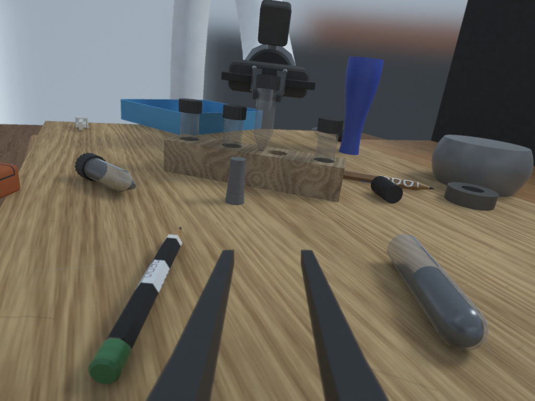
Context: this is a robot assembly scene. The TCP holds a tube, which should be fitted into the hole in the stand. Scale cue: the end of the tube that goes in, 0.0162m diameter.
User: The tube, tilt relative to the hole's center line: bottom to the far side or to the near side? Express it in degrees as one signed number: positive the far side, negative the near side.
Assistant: -4
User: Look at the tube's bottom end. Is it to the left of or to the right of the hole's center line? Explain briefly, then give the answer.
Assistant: Bottom at (261, 150), hole at (277, 152)
Gap along the axis ≈ 0.3 mm
Pushed straight in, it lands at (261, 150)
Its miss has a component of 16.0 px left
Scale that way ≈ 1.14 px/mm
Offset = 16.0 / 1.14 = 14.0 mm
So: left
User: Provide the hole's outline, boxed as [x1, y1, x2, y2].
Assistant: [267, 150, 287, 155]
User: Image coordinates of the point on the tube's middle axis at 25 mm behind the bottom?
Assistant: (264, 121)
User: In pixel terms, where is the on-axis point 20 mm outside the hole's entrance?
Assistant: (279, 129)
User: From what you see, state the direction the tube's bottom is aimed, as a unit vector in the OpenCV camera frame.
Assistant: [-0.11, 0.96, 0.27]
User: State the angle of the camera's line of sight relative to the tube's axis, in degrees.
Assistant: 82
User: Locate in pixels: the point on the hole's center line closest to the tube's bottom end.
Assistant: (277, 152)
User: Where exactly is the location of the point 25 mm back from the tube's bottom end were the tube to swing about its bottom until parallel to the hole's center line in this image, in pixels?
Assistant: (264, 121)
